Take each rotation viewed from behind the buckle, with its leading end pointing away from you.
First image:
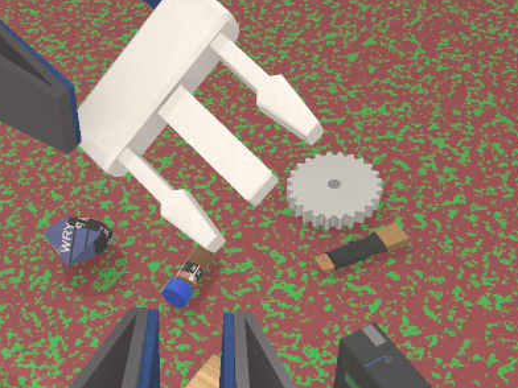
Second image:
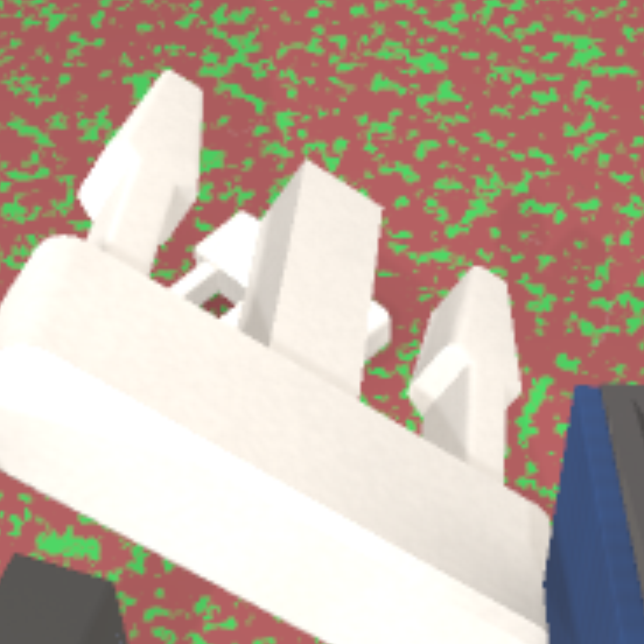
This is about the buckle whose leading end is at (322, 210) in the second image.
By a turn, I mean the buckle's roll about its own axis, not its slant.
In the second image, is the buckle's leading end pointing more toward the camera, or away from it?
Away
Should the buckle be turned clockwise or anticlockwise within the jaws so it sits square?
Anticlockwise
